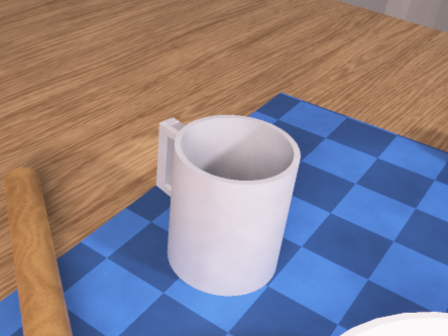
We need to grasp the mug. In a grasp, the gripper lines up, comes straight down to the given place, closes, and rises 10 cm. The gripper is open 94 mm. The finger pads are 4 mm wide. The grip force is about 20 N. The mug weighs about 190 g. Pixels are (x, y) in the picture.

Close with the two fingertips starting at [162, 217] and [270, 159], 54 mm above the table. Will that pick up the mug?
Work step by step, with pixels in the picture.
Way in: clear.
The fingers overlap it by 31 mm from their tips.
Width at the pads: 70 mm
Once gripped, the pads press on it head-on.
Weight: about 190 g
Center of mass: [220, 206], 3 mm horizontally from the middle of where it's gripped
The pads can hold that.
Answer: Yes
